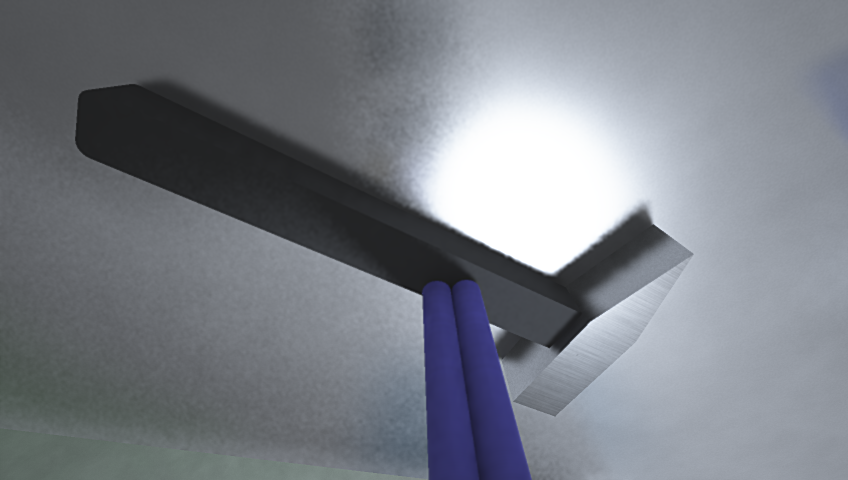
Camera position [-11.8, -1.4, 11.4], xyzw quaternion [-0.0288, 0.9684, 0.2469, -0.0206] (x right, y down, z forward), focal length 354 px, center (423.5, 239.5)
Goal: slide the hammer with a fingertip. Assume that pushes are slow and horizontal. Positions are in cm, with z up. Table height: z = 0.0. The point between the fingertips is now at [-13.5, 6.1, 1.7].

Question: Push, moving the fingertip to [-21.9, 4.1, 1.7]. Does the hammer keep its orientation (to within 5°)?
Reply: No

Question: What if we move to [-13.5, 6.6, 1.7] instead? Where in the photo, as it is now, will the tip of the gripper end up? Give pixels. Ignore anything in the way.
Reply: [449, 307]
